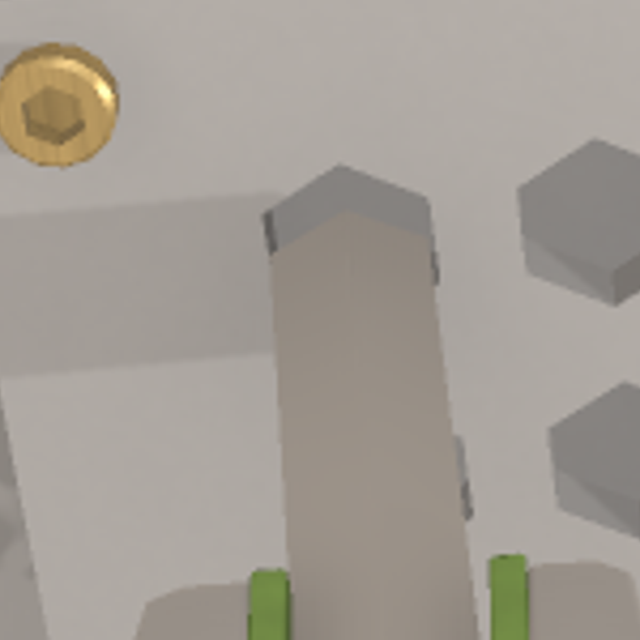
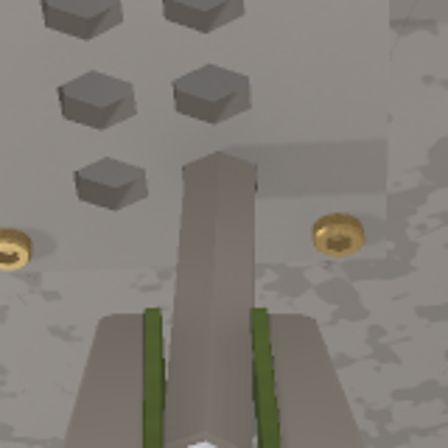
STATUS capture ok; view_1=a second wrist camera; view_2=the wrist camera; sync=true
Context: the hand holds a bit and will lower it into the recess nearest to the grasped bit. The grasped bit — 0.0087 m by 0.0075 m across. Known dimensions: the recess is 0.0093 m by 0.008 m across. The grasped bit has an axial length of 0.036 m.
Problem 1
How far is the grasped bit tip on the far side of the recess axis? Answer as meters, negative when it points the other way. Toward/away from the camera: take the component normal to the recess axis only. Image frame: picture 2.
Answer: -0.0010
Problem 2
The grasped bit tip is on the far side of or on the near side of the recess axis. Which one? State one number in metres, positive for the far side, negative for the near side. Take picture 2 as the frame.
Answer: -0.0010
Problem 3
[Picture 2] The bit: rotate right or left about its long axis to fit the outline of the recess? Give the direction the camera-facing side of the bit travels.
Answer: left
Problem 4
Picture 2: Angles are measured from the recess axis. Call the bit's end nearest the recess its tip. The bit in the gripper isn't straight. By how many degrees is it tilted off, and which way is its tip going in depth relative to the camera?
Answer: 9°, tip away from the camera
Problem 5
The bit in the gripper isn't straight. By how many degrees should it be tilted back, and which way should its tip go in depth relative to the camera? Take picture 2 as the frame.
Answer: 9°, tip toward the camera
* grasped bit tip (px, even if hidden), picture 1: [352, 275]
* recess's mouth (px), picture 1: [351, 248]
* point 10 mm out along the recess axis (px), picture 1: [342, 365]
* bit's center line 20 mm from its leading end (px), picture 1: [381, 582]
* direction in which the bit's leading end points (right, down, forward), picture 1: [-0.08, -0.46, 0.89]
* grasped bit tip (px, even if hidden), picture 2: [220, 178]
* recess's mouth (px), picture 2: [220, 179]
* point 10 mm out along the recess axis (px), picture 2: [225, 256]
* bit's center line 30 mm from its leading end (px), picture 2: [209, 413]
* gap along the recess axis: 0.0007 m
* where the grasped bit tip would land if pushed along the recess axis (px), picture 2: [220, 173]
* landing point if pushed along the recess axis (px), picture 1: [352, 267]
